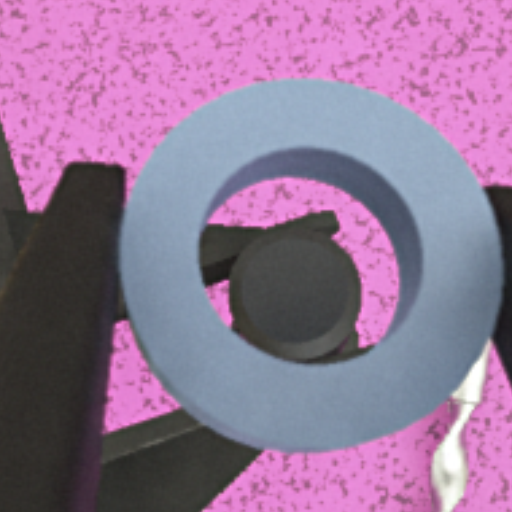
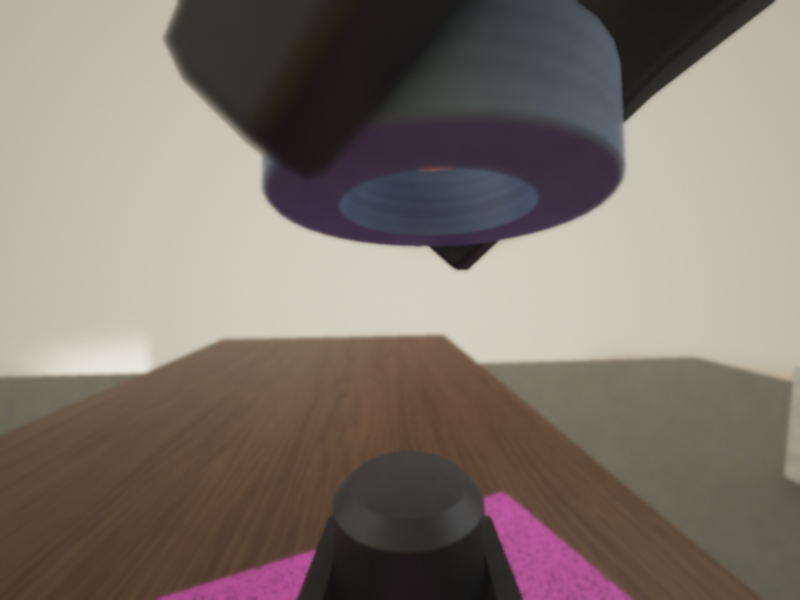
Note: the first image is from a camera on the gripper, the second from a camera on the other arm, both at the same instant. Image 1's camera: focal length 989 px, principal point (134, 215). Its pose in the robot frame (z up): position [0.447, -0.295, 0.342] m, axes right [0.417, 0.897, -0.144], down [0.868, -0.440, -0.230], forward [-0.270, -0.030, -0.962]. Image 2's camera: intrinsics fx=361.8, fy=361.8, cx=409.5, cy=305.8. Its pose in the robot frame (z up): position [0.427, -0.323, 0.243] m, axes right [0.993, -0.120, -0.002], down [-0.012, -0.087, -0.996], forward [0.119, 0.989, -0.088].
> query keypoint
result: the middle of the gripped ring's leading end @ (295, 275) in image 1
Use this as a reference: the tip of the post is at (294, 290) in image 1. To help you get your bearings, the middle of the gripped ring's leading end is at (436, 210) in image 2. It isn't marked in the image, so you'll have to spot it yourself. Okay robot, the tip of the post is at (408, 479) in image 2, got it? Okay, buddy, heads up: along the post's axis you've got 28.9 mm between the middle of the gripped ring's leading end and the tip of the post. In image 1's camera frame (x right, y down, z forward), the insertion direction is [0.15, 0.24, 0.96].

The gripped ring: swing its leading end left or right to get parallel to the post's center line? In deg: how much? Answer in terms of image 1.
8 deg right
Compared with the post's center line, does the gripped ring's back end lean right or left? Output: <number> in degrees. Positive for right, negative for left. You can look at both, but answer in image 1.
8
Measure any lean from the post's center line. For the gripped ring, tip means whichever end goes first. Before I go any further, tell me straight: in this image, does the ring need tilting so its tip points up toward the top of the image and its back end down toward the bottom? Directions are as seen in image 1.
Yes
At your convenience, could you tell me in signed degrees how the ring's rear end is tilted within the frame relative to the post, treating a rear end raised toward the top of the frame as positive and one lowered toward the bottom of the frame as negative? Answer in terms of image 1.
+3°
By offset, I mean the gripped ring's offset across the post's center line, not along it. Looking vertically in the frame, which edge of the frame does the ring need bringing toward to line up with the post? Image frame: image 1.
The top edge
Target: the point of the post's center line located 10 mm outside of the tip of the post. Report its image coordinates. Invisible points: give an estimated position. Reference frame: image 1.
(294, 275)
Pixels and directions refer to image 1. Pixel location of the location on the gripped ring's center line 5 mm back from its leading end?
(304, 262)
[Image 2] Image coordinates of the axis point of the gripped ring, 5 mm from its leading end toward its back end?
(436, 161)
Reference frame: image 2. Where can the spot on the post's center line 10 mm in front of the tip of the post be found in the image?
(407, 391)
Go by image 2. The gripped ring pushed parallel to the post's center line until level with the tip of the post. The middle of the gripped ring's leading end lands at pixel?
(438, 485)
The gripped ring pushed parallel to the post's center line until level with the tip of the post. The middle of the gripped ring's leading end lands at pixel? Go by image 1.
(294, 318)
